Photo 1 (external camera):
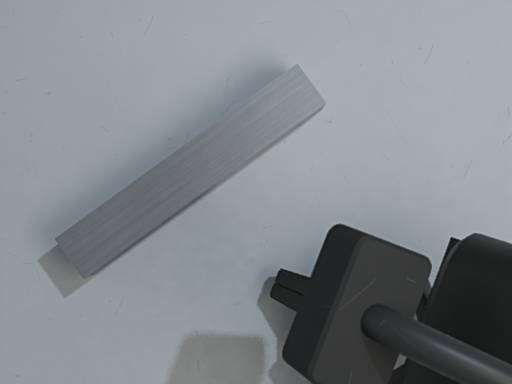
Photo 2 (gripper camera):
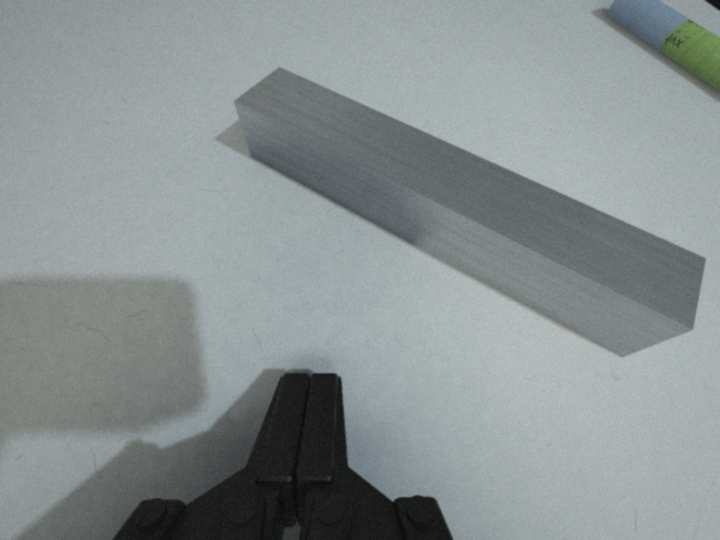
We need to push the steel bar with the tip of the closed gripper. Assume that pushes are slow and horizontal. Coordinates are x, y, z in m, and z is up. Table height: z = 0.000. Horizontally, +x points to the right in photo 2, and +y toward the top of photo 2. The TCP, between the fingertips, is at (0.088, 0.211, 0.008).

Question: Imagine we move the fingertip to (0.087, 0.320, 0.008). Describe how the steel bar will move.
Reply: It slides, and turns clockwise by about 20° (seen from above).

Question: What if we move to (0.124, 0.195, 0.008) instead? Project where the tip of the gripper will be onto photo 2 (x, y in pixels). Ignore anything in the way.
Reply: (449, 461)

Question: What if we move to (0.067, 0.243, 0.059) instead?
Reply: (182, 168)

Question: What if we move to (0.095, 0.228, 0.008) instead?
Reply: (337, 335)
